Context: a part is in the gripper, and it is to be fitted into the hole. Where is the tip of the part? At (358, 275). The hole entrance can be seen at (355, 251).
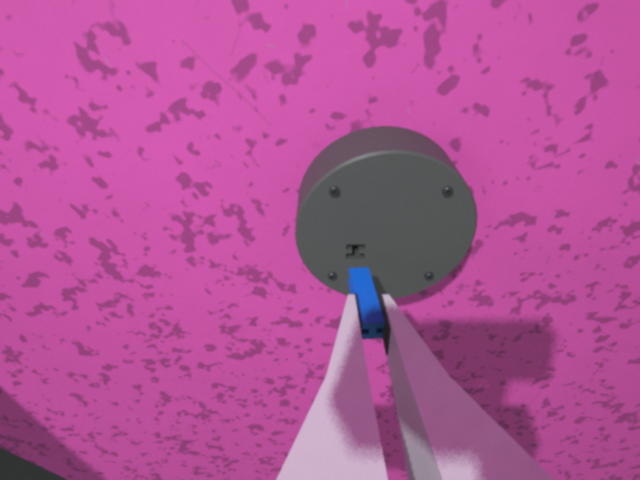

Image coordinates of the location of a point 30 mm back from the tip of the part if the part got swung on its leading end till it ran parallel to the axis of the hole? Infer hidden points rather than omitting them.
(364, 328)
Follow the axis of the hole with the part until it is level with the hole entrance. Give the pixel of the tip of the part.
(355, 251)
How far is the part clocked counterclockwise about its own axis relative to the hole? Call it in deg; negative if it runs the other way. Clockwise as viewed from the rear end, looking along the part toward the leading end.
0
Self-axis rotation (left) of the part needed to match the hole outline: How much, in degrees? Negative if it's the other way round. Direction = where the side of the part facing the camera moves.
0
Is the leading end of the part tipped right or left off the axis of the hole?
Left
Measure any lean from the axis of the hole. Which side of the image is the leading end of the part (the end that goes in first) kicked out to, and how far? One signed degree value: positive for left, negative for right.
5°
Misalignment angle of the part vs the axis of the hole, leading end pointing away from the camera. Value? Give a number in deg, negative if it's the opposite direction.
+1
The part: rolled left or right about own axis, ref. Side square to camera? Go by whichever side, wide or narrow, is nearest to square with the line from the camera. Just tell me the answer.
Right
